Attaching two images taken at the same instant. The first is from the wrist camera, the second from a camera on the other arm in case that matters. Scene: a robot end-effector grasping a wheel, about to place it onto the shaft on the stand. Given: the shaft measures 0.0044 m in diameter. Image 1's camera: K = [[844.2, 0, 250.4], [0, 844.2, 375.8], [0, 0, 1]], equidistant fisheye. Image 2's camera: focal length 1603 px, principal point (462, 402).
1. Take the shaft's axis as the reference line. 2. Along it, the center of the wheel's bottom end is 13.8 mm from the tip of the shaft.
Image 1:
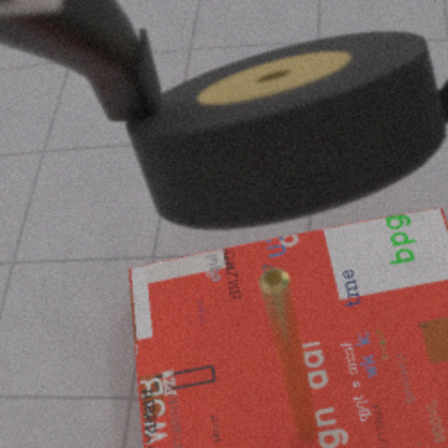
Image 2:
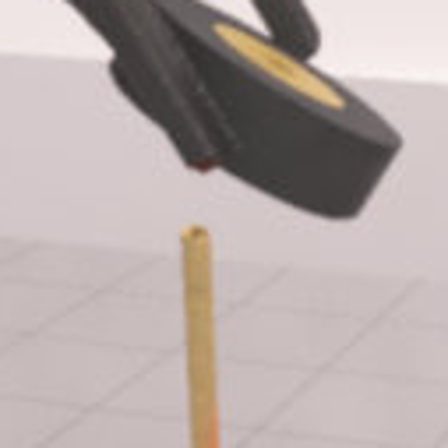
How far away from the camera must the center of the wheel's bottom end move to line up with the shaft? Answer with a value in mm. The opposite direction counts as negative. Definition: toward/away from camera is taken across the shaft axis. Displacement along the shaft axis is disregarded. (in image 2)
8
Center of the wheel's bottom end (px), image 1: (300, 165)
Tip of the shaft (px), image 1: (273, 277)
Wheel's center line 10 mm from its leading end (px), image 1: (279, 94)
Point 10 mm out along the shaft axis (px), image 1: (263, 236)
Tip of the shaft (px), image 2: (195, 226)
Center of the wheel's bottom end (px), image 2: (234, 143)
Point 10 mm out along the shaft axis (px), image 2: (191, 158)
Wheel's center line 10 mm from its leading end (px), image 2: (270, 82)
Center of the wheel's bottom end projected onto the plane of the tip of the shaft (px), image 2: (237, 239)
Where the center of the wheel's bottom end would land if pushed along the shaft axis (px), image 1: (309, 226)
